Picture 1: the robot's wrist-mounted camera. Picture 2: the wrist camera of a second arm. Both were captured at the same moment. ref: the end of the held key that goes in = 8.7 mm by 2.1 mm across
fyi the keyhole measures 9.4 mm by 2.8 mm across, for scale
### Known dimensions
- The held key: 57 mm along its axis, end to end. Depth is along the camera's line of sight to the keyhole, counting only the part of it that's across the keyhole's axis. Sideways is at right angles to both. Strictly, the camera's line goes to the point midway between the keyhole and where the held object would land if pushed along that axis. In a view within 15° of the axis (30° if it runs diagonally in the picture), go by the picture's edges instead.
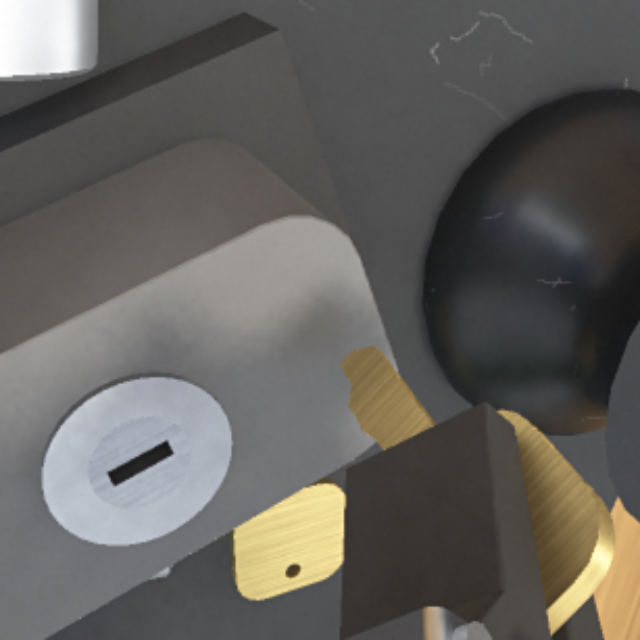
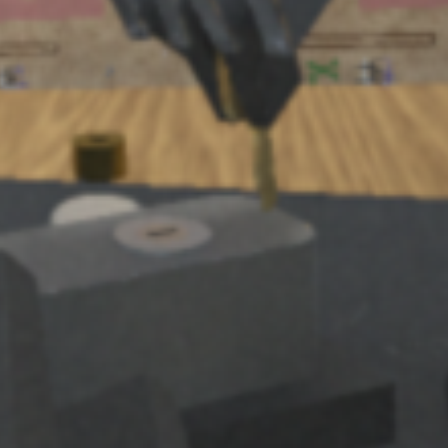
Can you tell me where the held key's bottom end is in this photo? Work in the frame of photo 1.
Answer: (350, 360)
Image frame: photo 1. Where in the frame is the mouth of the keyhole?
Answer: (140, 463)
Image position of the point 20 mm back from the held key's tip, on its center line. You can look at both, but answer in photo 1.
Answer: (400, 432)
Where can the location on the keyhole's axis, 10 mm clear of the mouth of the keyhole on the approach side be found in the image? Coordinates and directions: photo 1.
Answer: (159, 503)
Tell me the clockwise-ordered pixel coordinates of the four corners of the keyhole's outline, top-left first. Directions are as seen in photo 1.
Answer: (106, 472), (167, 439), (174, 453), (114, 486)
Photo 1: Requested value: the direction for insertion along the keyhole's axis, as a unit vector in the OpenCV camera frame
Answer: [-0.43, -0.33, 0.84]
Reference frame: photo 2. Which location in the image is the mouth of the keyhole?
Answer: (161, 232)
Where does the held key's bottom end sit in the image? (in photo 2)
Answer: (267, 210)
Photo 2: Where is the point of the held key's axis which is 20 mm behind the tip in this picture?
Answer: (260, 145)
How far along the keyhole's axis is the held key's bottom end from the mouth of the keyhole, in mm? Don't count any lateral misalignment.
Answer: 1.2 mm
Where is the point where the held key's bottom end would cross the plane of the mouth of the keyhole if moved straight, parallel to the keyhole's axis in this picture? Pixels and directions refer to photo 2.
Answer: (267, 214)
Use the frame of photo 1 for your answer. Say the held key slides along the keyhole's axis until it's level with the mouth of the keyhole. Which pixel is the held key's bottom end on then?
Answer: (347, 356)
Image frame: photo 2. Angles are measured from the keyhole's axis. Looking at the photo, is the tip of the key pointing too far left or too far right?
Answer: It's pointing too far right.
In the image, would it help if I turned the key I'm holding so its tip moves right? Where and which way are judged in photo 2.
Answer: No
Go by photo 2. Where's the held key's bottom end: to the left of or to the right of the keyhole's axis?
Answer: right
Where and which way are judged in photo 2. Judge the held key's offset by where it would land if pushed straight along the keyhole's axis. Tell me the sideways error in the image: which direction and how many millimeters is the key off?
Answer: Right, 29.6 mm
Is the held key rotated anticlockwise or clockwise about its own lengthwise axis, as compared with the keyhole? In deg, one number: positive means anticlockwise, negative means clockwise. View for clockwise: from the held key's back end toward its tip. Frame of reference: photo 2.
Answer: 25
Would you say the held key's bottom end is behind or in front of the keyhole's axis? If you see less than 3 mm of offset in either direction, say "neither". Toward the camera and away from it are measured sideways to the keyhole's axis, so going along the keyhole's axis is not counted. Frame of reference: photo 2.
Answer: behind
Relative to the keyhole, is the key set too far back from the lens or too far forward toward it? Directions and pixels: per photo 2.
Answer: Too far back from the lens, 16.2 mm.
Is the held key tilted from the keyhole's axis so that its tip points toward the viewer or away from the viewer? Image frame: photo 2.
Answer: away
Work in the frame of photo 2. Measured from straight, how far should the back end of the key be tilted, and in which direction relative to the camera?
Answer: 2°, away from the camera
